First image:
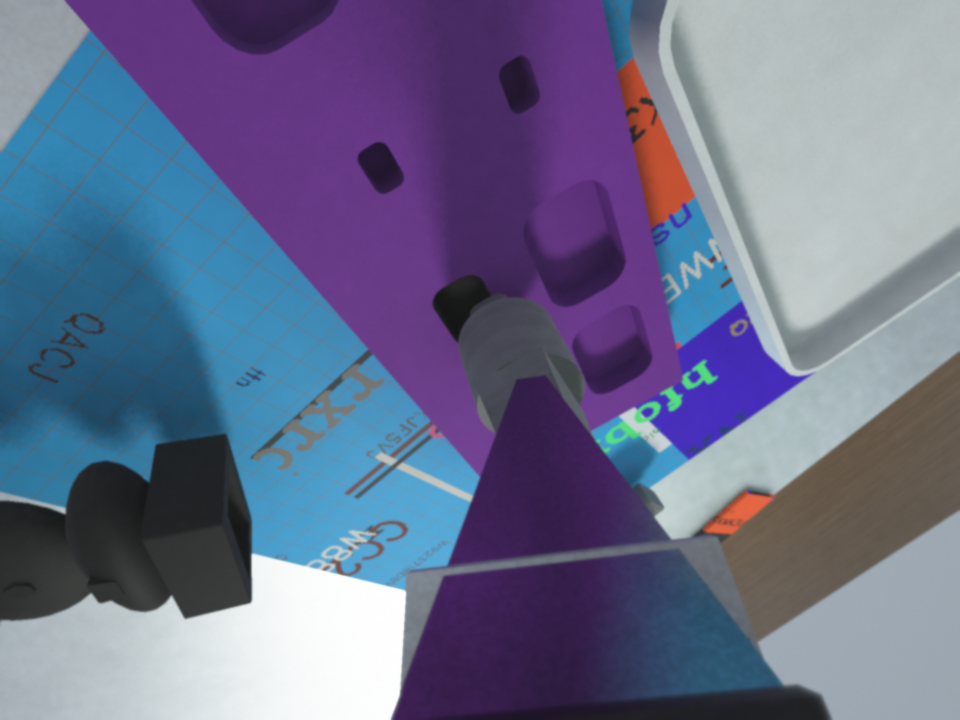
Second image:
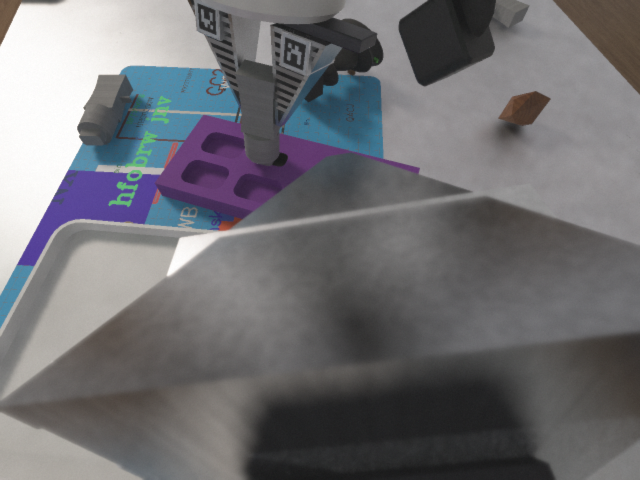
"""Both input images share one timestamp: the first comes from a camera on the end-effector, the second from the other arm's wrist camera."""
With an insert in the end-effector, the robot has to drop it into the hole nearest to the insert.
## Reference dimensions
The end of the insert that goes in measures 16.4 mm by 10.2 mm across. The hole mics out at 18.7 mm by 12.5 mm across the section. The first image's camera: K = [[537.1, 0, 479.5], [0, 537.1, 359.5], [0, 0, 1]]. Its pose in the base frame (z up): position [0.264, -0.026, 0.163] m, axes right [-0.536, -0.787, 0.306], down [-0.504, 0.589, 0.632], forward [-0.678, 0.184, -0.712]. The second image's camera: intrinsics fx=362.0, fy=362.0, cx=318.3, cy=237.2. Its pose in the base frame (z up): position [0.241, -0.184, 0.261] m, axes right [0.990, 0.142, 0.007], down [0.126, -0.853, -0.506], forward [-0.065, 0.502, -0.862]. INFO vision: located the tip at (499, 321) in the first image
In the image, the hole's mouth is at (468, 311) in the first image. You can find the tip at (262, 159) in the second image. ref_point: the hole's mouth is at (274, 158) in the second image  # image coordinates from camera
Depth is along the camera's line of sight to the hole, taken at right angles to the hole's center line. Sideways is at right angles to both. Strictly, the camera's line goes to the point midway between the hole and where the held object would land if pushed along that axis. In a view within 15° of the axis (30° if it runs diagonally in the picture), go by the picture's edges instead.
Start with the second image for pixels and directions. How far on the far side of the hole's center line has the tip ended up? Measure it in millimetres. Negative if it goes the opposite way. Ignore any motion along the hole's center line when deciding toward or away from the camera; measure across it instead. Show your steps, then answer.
The second image: tip at (262, 159), hole at (274, 158)
The first image: tip at (499, 321), hole at (468, 311)
Let g be the gap along the axis, d the offset away from the second image's camera, and s the offset to the right in the second image
s ≈ -8.2 mm
In the second image it looks -0.1 mm out along the axis: 0.68 g + 0.73 d + 0.02 s = -0.1
In the first image it looks 5.5 mm across the axis (right is positive): -0.84 d - 0.54 s = 5.5
Solving: g = 1.5 mm, d = -1.3 mm
Answer: -1.3
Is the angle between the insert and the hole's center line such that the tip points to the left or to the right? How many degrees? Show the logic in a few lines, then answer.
Tip at (262, 159)
50 mm back along its center line: (260, 99)
If it were straight, that would be at (252, 101)
The difference has a component of 8.3 px to the right
At about 1.67 px/mm, that's 8.3 / 1.67 = 5.0 mm
Its rear end leans asin(5.0 / 50) = 6° that way, so its tip points to the left
Answer: left, 6 deg
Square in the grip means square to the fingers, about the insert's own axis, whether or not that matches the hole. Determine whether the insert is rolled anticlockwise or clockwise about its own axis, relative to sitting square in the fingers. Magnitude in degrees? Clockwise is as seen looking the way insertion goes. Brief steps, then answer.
Across its tip, its midline runs from (252, 156) to (273, 162)
Square in the fingers, that would run from (254, 154) to (271, 164)
So it's rolled about 18° anticlockwise
Answer: anticlockwise, 18 deg
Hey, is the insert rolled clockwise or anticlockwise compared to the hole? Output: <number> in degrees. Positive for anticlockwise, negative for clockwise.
4
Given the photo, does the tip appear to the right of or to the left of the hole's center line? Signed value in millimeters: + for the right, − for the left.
-8.2
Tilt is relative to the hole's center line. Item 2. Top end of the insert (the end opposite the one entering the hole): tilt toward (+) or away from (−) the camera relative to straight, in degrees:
-2°
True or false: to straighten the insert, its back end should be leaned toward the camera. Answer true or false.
true
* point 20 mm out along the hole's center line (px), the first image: (495, 364)
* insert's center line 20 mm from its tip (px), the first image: (521, 374)
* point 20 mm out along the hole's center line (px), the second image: (271, 137)
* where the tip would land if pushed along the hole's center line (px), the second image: (263, 160)
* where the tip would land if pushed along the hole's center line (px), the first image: (497, 318)
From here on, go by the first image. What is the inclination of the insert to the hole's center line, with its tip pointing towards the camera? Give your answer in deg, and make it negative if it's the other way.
-4
